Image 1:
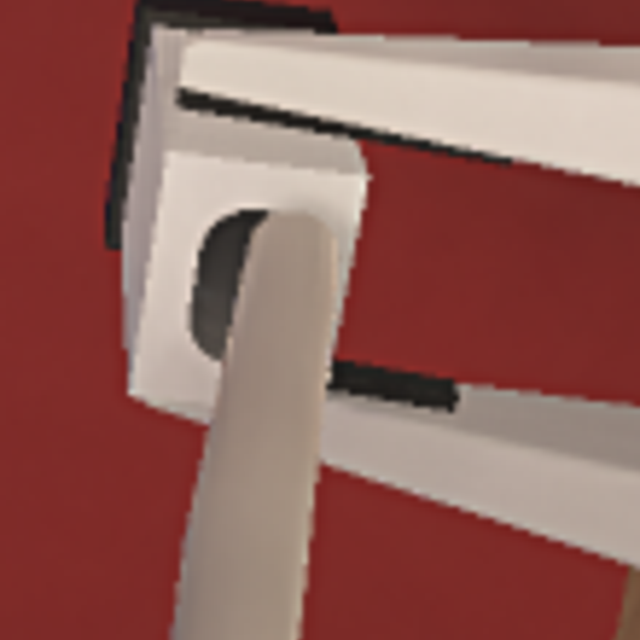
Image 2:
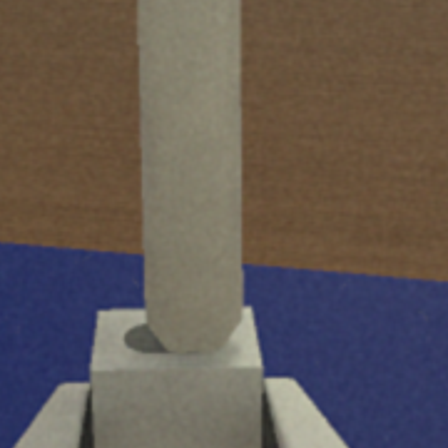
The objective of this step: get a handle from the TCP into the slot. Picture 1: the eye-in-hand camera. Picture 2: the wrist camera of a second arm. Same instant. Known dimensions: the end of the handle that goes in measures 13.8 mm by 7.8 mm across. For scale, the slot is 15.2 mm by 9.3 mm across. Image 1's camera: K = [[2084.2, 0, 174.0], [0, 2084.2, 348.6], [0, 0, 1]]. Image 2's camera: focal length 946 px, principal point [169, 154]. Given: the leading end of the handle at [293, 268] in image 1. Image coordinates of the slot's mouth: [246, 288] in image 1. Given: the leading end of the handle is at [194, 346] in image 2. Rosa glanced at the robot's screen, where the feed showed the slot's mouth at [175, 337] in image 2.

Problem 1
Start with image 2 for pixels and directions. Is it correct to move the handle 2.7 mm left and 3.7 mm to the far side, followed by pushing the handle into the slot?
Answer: No. Tilt the handle's back end 9 deg to the near side, pivoting on its leading end. Twist it 5 deg clockwise, as seen from its back end. Then make that move, and guide it straight in.
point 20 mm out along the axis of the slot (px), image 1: [264, 391]
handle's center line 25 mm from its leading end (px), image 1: [273, 390]
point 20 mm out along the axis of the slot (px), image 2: [172, 209]
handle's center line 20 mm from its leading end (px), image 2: [192, 208]
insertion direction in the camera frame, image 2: [0.02, 0.95, 0.31]
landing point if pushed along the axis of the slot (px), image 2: [194, 349]
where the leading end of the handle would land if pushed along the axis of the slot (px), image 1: [292, 265]
